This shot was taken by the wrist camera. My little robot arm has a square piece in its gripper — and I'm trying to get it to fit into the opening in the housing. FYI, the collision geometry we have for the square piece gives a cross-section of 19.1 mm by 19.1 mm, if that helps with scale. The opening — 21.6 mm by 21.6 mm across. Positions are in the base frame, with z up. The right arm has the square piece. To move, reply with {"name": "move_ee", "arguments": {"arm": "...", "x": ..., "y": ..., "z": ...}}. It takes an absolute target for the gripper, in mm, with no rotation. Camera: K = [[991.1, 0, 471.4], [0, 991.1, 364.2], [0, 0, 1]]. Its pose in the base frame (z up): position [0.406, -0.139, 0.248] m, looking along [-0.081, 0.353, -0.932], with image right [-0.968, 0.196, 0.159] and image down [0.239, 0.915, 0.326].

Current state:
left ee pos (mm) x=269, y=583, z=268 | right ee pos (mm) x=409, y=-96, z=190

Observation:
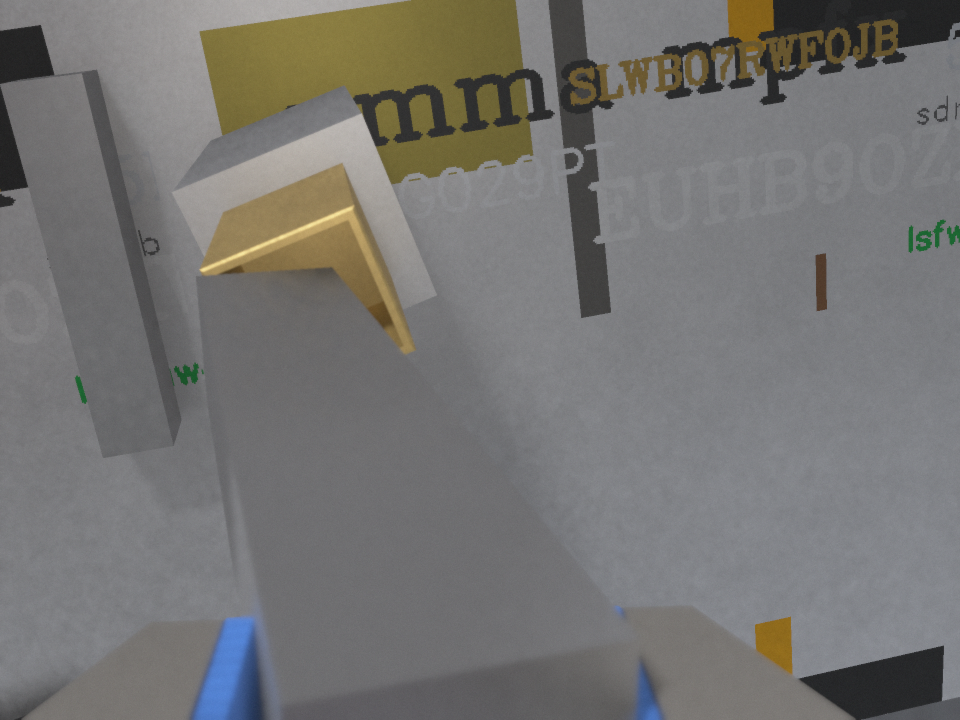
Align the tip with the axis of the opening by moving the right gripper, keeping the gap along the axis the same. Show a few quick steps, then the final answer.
Now at x=409, y=-96, z=190
Move by x=-6, y=0, z=0
x: 409 - 6 = 403
y: -96 + 0 = -96
z: 190 + 0 = 190
Answer: {"name": "move_ee", "arguments": {"arm": "right", "x": 403, "y": -96, "z": 190}}
